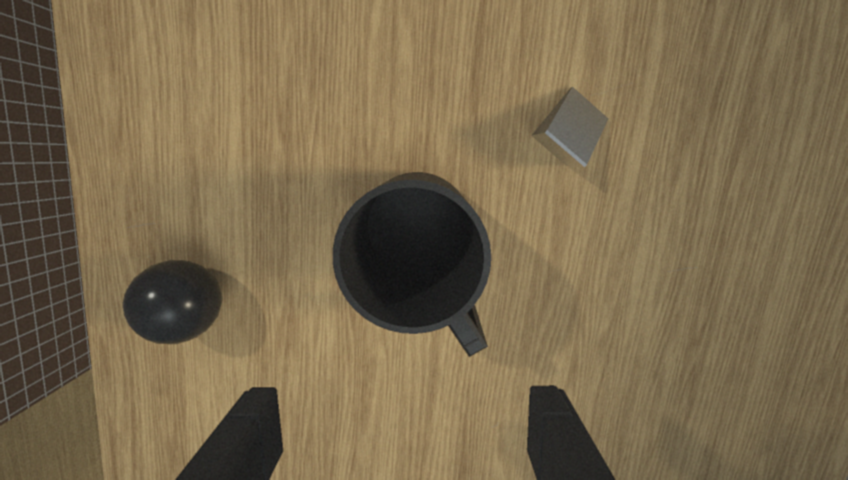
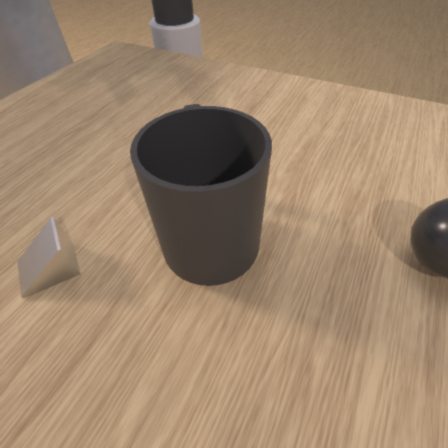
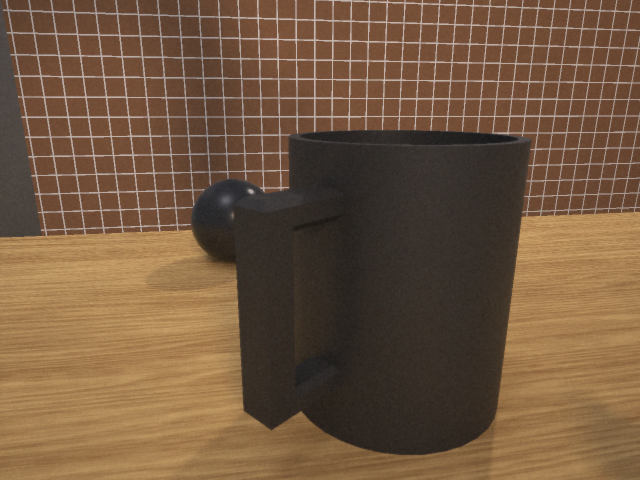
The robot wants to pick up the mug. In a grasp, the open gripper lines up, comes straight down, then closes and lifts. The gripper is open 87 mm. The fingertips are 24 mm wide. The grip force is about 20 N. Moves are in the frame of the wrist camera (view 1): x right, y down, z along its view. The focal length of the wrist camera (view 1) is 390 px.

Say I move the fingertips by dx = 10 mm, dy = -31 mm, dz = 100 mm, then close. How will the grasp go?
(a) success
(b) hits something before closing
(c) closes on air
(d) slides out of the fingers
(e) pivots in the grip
a
